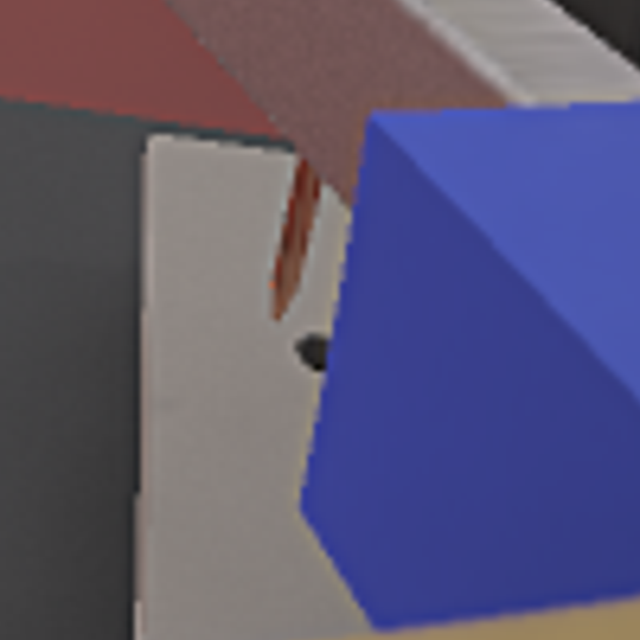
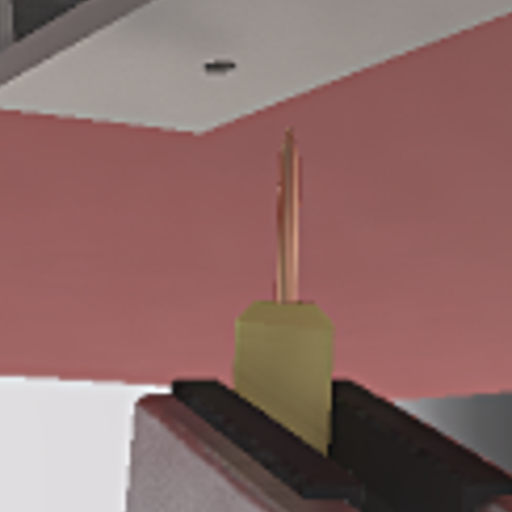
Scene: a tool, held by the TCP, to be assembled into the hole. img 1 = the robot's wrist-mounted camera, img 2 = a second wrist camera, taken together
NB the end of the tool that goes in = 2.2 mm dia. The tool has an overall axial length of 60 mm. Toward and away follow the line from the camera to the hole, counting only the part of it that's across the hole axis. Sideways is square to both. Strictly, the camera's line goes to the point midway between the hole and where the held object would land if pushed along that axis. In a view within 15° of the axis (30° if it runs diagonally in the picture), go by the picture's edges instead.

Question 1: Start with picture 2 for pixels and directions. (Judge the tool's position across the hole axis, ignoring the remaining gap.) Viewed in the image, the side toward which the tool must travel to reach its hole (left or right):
Left

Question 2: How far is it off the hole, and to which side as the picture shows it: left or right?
6.5 mm to the right

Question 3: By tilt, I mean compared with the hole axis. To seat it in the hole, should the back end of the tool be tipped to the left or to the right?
right

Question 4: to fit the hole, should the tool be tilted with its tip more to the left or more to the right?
left

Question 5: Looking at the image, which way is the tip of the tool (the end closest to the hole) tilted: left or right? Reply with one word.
right

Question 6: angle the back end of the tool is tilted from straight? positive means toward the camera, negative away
-11°

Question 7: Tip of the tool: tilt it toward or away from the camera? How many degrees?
Away, 11°
